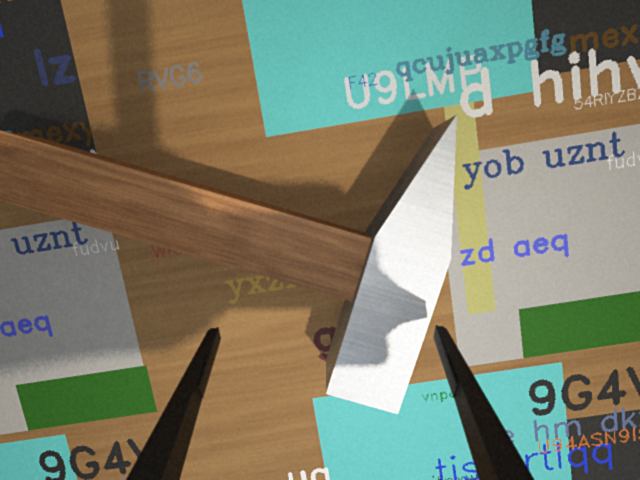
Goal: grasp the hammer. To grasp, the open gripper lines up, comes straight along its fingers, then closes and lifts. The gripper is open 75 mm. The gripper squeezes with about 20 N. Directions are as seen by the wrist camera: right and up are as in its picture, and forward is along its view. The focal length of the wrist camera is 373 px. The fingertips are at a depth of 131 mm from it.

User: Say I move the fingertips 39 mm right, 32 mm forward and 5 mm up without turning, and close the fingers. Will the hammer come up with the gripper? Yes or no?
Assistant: Yes

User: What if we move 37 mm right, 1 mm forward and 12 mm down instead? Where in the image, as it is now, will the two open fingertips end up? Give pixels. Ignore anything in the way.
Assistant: (323, 364) and (537, 363)

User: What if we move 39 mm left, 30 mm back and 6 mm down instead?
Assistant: (49, 382) and (324, 380)

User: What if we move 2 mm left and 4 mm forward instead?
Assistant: (217, 329) and (425, 328)
